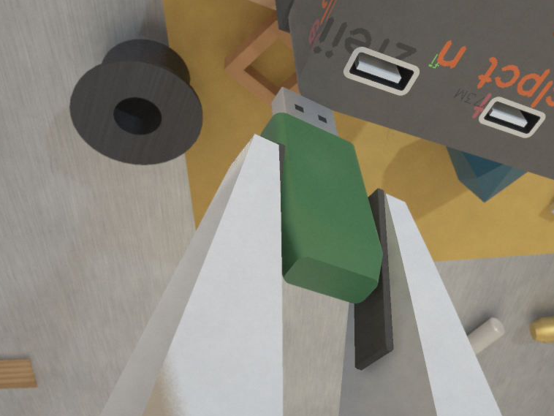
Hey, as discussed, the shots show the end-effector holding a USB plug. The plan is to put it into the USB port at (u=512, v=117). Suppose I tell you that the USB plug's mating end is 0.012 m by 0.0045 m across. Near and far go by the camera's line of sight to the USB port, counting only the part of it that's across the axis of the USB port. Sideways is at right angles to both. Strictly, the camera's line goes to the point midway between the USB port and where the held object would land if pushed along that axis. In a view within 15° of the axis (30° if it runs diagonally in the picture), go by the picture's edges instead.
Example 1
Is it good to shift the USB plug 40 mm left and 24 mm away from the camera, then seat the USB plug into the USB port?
Not yet. That move goes the wrong way. Twist the USB plug 8 degrees counterclockwise, as seen from its rear end. Shift the USB plug 40 mm right and 24 mm away from the camera. Then slide it straight in.

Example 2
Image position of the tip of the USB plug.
[302, 106]

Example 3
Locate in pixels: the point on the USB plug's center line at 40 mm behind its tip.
[326, 250]

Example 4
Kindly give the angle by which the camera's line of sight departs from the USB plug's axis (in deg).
33 degrees

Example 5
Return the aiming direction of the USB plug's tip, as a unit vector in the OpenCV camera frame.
[-0.15, -0.62, 0.77]

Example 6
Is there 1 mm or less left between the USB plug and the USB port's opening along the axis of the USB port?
yes

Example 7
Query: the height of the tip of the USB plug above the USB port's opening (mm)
0 mm

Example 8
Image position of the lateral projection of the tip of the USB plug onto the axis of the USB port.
[512, 118]

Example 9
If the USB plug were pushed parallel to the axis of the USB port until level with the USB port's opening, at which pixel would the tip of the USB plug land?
[302, 105]
